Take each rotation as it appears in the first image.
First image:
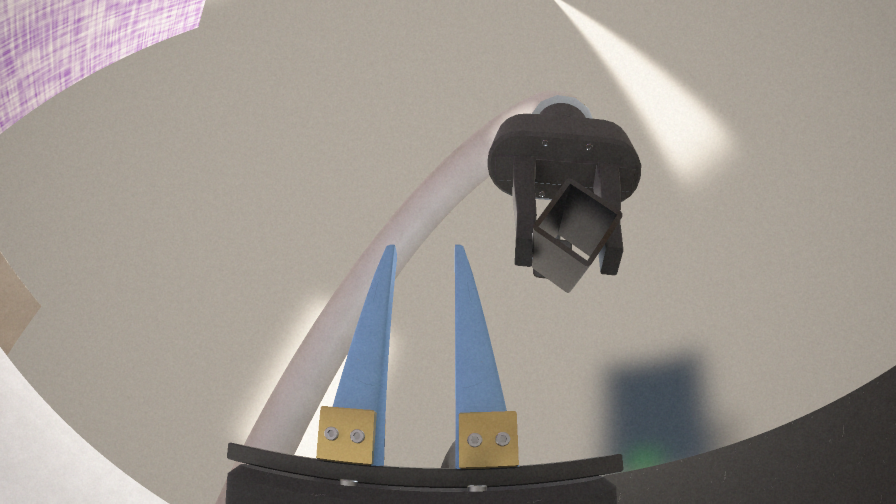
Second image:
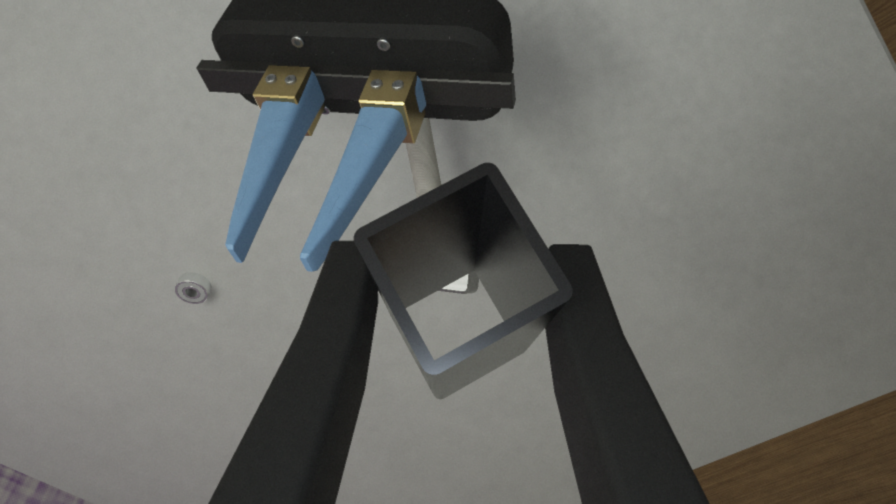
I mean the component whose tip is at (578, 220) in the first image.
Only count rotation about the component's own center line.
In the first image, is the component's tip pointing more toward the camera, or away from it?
toward

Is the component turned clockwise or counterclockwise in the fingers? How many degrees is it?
30.3 degrees clockwise

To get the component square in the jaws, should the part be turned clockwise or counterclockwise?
counterclockwise
